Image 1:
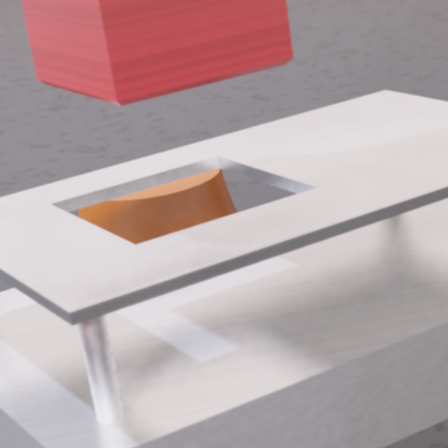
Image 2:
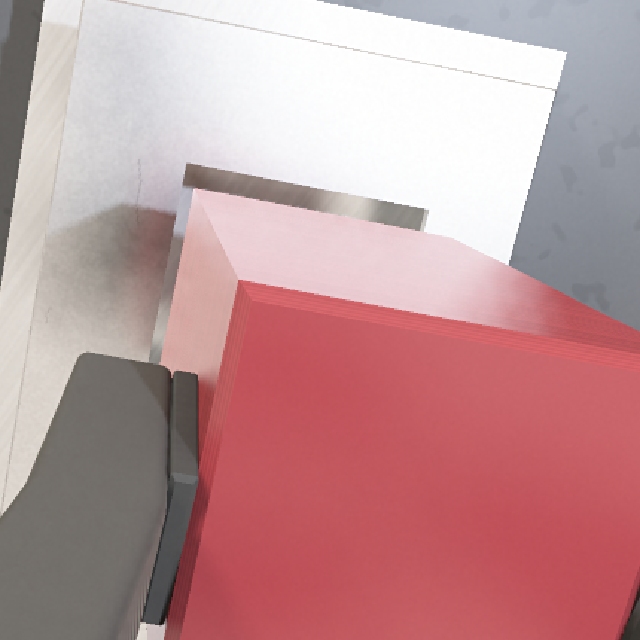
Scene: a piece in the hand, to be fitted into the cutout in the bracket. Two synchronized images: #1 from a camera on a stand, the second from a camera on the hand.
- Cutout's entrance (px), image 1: [180, 195]
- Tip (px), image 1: [163, 74]
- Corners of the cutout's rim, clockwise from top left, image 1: [50, 203], [217, 155], [317, 187], [135, 244]
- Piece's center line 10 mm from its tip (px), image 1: [154, 24]
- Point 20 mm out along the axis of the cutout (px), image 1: [164, 102]
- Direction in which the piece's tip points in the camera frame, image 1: [0.12, 0.91, 0.39]
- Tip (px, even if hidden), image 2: [294, 338]
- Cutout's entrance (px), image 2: [282, 307]
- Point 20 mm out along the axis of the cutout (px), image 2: [297, 331]
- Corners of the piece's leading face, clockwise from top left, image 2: [200, 196], [439, 242], [381, 470], [154, 430]
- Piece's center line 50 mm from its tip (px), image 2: [352, 437]
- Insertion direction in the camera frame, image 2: [-0.02, -0.27, 0.96]
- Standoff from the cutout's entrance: 25.7 mm
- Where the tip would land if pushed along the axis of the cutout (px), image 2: [274, 306]
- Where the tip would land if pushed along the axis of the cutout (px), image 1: [183, 196]
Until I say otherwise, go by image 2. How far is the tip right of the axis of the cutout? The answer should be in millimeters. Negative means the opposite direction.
-1.3
